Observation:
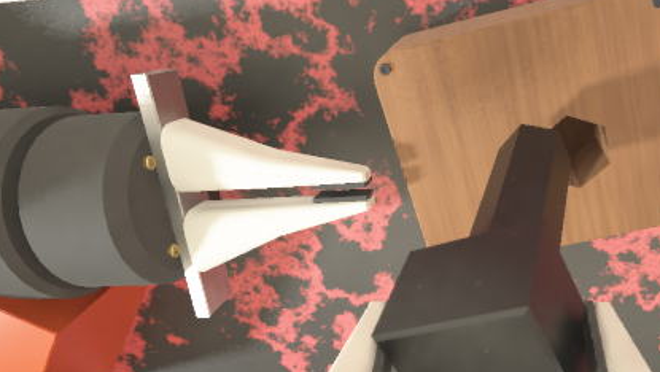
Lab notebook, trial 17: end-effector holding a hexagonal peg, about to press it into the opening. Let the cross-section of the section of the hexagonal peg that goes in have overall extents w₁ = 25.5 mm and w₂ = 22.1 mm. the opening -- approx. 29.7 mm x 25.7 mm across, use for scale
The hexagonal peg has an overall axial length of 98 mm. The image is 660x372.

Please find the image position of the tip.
(534, 155)
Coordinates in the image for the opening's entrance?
(573, 152)
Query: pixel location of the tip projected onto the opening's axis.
(579, 166)
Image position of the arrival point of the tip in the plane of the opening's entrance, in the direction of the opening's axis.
(532, 141)
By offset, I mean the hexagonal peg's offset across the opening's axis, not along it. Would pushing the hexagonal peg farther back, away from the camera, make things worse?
No
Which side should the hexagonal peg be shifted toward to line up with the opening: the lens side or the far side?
the far side
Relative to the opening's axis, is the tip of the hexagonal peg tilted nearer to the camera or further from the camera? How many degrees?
nearer, 7 degrees
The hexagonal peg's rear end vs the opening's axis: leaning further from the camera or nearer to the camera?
further
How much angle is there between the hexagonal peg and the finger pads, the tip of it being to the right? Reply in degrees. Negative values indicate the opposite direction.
+10
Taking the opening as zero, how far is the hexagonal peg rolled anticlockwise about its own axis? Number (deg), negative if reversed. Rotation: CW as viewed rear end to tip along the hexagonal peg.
+10
